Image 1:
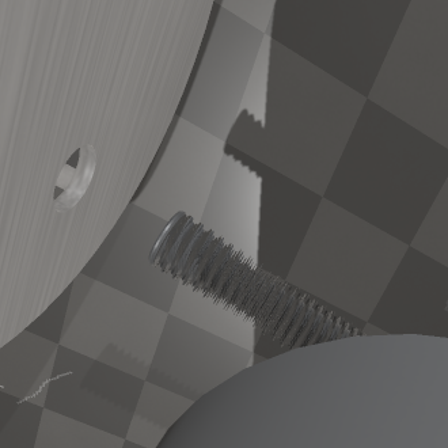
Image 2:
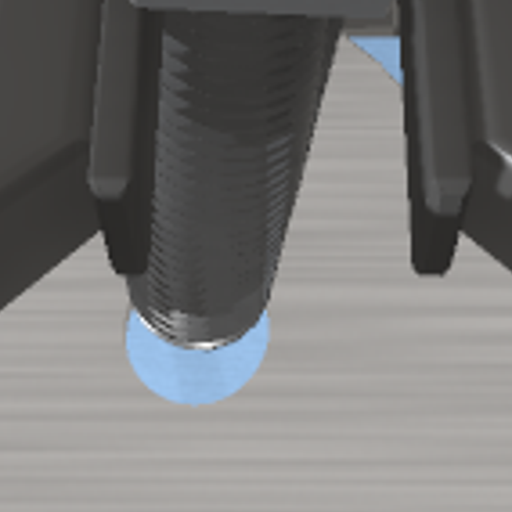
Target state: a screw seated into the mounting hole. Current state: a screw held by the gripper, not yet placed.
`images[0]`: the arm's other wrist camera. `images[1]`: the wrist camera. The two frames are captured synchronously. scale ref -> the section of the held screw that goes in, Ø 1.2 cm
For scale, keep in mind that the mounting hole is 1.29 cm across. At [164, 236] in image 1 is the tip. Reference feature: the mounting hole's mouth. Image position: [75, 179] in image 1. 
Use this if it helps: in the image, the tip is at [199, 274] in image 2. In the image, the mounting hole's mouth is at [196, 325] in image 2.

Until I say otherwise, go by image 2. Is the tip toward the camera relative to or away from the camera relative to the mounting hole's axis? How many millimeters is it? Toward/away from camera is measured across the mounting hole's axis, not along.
1.0 mm toward
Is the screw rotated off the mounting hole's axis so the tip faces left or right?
Left
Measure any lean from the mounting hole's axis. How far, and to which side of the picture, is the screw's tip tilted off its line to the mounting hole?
5° to the left
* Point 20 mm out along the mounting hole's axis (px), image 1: [186, 241]
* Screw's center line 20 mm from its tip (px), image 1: [262, 299]
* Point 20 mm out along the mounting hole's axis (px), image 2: [185, 247]
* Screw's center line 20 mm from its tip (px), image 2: [213, 176]
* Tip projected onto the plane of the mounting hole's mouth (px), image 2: [207, 336]
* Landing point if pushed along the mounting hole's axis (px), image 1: [71, 185]
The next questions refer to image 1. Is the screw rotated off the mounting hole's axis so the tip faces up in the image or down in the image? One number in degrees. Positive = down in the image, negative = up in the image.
-5
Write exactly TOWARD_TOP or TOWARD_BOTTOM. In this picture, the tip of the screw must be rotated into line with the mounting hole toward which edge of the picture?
TOWARD_BOTTOM
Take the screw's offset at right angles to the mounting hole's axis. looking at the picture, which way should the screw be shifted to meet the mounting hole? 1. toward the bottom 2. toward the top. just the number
2
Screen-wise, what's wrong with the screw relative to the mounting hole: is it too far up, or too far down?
It's too far down on the screen.
